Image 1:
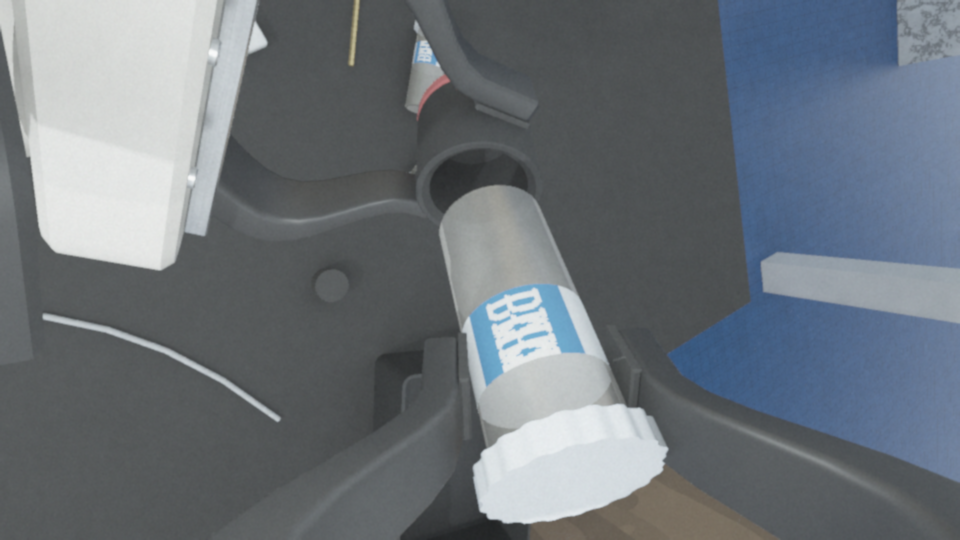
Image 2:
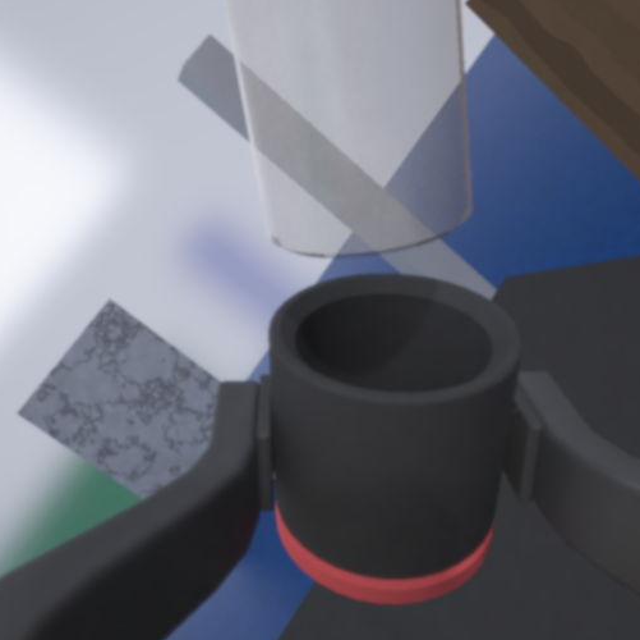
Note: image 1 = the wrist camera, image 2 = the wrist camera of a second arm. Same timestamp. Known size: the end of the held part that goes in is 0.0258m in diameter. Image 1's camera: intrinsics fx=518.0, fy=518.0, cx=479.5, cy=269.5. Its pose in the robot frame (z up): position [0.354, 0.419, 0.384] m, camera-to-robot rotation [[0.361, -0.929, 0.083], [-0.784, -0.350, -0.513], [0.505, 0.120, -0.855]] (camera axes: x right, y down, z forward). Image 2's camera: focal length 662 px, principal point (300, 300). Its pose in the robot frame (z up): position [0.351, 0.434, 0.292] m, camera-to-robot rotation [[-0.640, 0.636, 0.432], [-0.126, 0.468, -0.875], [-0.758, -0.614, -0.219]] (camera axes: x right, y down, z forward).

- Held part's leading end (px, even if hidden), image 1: (490, 224)
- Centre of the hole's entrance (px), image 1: (479, 194)
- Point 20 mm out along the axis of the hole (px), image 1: (484, 249)
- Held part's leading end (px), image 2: (368, 224)
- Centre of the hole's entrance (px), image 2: (392, 325)
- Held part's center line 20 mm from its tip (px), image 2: (348, 59)
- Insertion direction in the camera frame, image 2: [0.02, 0.88, 0.47]
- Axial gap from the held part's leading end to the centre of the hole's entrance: 15 mm
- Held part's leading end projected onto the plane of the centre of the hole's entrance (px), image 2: (364, 326)
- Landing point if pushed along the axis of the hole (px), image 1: (486, 184)

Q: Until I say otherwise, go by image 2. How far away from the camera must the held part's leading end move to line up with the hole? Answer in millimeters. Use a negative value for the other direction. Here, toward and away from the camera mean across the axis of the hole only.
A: +1

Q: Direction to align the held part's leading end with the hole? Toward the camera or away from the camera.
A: Away

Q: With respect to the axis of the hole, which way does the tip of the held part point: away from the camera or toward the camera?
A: Toward

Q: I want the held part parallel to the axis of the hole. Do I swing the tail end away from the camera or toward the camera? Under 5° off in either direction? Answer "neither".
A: neither
